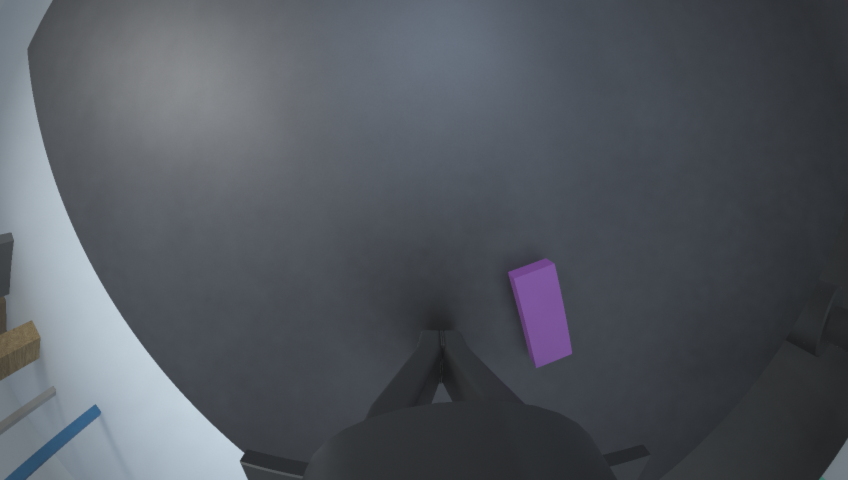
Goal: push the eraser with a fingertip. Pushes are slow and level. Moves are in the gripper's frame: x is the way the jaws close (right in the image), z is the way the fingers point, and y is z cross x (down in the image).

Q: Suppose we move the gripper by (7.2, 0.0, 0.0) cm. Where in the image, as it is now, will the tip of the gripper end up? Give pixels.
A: (575, 345)

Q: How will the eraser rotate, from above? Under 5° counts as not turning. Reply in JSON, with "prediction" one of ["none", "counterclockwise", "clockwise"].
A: {"prediction": "counterclockwise"}

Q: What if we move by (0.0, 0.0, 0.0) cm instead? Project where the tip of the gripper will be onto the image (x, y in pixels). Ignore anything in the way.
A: (440, 350)

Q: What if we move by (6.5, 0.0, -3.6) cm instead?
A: (594, 383)

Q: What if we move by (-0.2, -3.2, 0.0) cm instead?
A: (438, 288)
